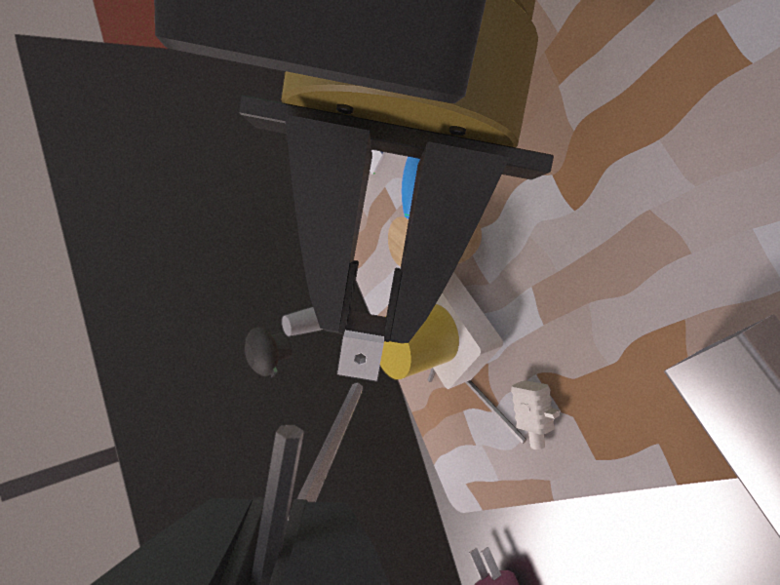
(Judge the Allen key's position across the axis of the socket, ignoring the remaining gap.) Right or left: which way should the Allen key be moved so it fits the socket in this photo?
left

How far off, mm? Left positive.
-0.6 mm

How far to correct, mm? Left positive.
0.6 mm

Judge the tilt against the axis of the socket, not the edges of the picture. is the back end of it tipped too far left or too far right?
left

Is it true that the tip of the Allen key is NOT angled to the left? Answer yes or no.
yes

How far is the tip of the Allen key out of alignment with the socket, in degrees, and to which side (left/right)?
6.1 degrees, right

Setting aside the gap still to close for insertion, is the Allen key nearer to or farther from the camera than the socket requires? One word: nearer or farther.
farther

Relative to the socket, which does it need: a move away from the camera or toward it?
toward

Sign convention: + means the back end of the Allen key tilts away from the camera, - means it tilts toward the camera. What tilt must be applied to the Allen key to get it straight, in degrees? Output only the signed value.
+5.9

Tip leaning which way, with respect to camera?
Away from the camera.
